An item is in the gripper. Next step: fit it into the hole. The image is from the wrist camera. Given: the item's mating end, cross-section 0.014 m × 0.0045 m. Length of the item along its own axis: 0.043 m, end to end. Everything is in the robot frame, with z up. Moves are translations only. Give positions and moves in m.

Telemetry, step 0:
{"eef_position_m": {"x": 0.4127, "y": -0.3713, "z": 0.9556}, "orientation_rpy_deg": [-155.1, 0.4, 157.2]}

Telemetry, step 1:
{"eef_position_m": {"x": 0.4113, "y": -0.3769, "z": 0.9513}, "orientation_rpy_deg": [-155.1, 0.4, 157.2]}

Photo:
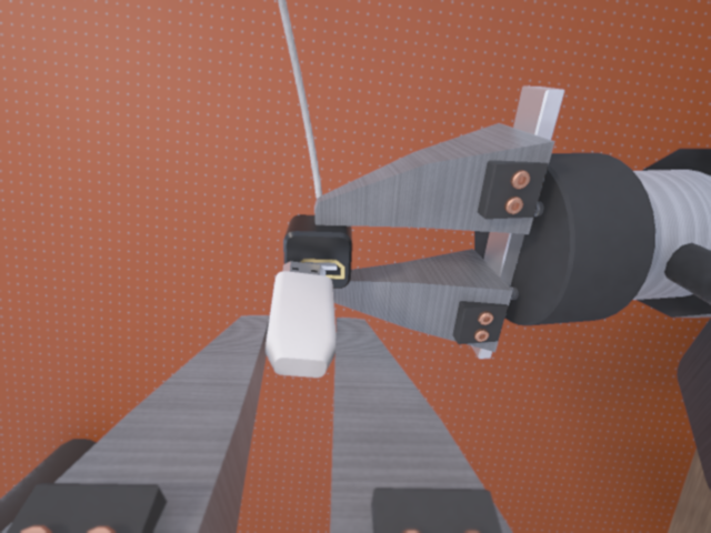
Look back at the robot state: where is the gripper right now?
{"x": 0.4113, "y": -0.3769, "z": 0.9513}

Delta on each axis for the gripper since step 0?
{"x": -0.0014, "y": -0.0056, "z": -0.0043}
